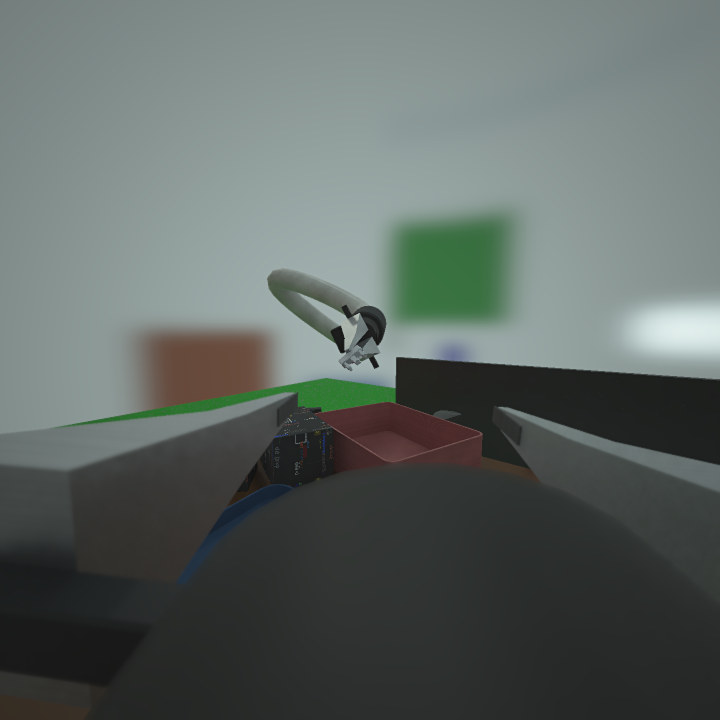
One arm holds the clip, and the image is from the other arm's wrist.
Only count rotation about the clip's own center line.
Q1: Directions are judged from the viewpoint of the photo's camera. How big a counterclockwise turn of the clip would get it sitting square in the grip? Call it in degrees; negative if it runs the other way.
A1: -10.8
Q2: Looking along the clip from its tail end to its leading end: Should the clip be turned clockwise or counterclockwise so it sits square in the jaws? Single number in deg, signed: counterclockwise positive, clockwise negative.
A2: 10.8
